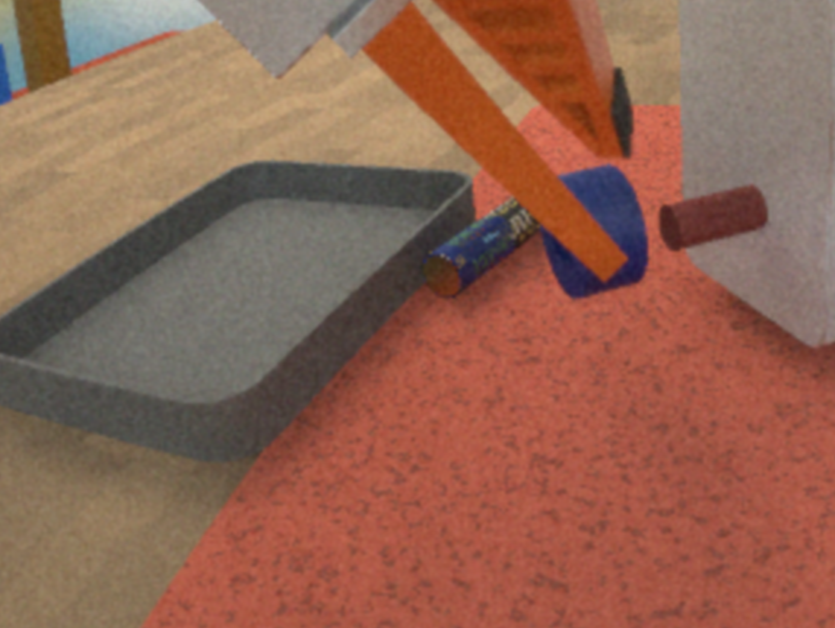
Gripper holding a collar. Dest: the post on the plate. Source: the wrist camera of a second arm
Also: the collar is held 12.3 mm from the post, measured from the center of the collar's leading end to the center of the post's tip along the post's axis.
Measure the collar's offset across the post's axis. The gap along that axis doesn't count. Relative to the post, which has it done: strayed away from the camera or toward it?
away
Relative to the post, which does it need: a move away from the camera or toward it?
toward
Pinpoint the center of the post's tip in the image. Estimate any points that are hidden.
(669, 228)
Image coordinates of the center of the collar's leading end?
(621, 224)
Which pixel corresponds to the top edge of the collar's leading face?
(606, 164)
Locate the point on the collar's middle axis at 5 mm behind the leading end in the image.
(606, 227)
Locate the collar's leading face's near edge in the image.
(644, 218)
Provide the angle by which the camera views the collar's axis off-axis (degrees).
68 degrees
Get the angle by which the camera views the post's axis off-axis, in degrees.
64 degrees
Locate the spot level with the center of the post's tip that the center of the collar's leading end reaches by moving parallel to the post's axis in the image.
(657, 215)
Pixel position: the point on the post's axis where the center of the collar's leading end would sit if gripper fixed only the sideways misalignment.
(632, 237)
